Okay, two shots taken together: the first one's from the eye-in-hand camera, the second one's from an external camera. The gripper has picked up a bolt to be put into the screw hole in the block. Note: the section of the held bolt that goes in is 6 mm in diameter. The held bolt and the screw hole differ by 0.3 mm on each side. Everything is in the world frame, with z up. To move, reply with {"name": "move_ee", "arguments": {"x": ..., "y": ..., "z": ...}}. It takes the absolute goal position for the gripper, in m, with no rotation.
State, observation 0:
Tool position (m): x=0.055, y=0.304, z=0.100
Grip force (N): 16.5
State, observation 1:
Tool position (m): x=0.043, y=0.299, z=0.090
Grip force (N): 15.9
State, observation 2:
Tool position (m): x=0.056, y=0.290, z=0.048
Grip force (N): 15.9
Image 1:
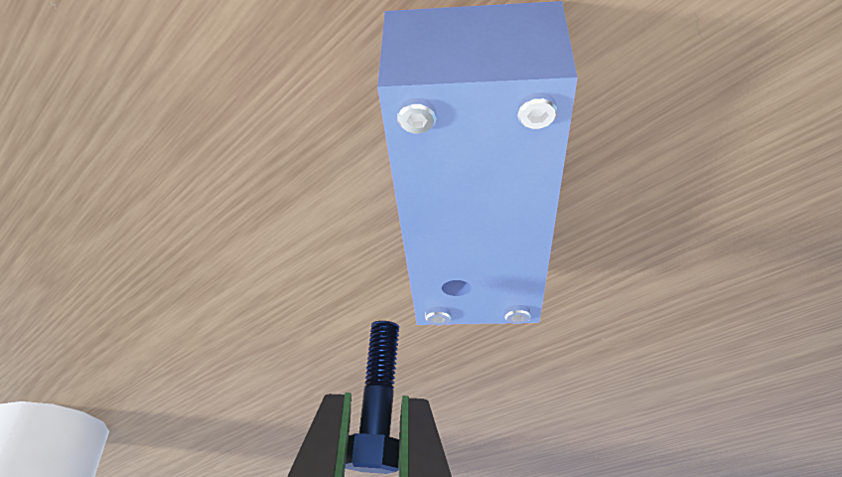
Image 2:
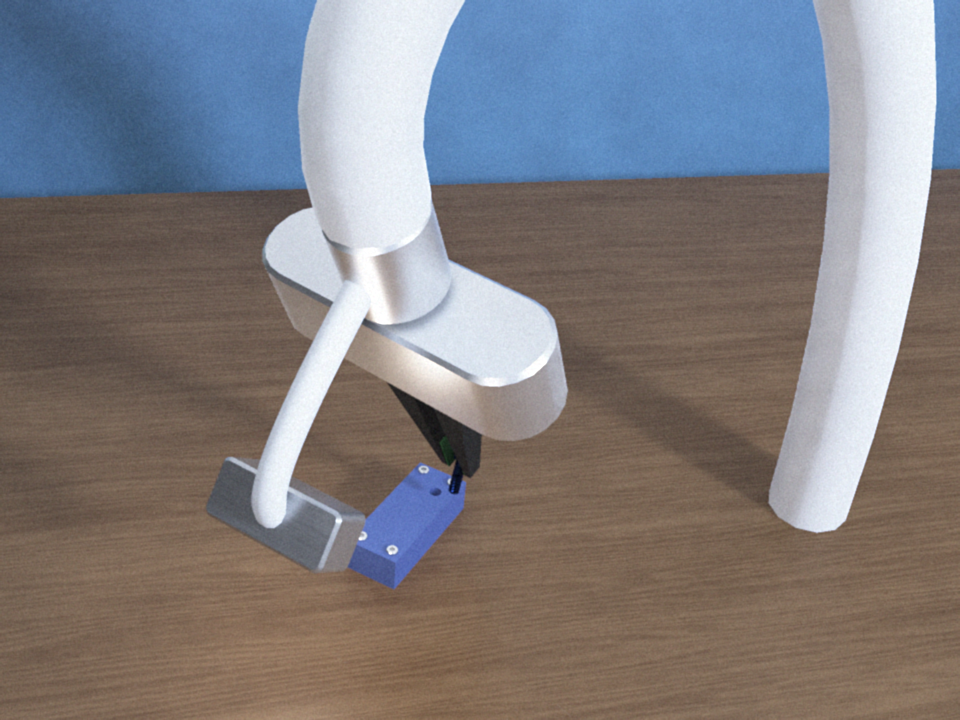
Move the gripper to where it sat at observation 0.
{"name": "move_ee", "arguments": {"x": 0.055, "y": 0.304, "z": 0.100}}
